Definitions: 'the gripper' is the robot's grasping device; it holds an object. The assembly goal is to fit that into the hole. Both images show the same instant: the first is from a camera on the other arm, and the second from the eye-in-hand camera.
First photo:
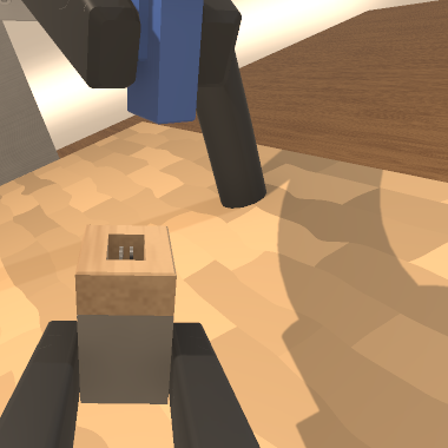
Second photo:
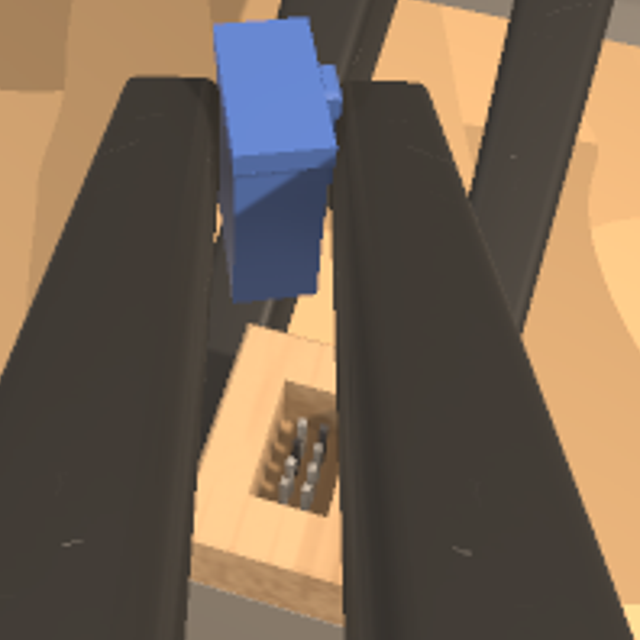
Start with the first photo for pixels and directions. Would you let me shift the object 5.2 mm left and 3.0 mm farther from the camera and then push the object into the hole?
No. Turn the object 24° clockwise, as seen from its tail end. Then make that move, and push it straight in.

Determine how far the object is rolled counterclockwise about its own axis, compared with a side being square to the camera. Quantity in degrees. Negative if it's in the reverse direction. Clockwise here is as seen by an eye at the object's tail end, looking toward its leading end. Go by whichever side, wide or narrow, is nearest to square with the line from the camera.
28

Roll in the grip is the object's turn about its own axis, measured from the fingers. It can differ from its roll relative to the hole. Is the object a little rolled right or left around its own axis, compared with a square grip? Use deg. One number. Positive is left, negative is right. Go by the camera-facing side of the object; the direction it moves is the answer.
-9

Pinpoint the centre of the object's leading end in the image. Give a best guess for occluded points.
(159, 116)

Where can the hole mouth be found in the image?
(126, 246)

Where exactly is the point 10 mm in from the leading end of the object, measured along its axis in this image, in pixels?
(162, 47)

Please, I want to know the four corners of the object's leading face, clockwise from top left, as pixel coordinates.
(127, 112), (161, 109), (195, 121), (157, 124)

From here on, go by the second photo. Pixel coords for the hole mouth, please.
(305, 446)

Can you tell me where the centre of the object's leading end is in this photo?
(265, 242)

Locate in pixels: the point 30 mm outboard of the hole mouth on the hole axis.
(320, 246)

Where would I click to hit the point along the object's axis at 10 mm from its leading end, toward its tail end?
(268, 161)

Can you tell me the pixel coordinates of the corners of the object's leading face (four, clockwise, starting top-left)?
(216, 191), (295, 184), (317, 296), (232, 305)

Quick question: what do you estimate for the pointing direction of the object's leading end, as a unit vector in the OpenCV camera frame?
[-0.03, 0.73, 0.69]

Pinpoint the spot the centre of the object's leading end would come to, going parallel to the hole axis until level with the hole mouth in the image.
(260, 400)

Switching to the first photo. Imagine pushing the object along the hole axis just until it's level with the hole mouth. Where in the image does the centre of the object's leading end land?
(153, 254)
